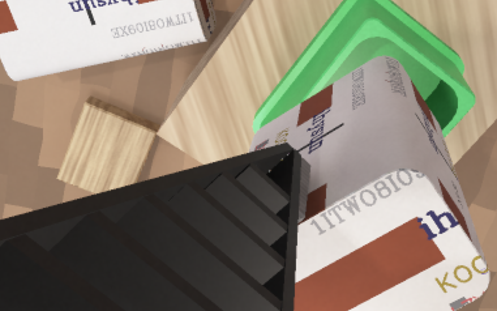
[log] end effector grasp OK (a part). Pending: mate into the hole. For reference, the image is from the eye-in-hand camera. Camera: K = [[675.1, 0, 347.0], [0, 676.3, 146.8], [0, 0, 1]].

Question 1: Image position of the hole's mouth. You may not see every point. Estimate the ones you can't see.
(363, 133)
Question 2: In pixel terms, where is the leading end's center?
(346, 138)
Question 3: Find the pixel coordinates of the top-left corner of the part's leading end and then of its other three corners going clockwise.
(244, 137), (390, 47), (448, 139), (307, 220)
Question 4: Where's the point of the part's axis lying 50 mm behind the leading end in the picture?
(346, 256)
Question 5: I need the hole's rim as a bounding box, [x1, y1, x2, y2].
[259, 25, 469, 227]
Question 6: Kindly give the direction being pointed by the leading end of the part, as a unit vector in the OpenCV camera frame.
[0.00, -0.40, 0.92]
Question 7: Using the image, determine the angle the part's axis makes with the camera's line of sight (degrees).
23 degrees
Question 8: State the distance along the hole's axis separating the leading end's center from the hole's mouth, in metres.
0.0015 m
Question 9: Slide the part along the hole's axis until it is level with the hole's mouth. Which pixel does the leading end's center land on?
(346, 135)
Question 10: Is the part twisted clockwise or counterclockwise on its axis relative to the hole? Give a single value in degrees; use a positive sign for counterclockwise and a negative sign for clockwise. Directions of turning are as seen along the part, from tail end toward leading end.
-19
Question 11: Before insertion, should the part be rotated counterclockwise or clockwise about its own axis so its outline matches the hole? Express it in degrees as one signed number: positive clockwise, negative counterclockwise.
-19
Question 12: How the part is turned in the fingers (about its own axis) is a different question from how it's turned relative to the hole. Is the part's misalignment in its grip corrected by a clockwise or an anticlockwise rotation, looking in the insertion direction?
Anticlockwise
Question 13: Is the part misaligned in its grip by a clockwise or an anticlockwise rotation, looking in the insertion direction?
Clockwise
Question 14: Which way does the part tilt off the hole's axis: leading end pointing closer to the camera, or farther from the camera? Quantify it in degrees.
farther, 1 degree
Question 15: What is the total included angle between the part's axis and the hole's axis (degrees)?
3 degrees
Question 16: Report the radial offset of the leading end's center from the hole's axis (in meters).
0.0039 m
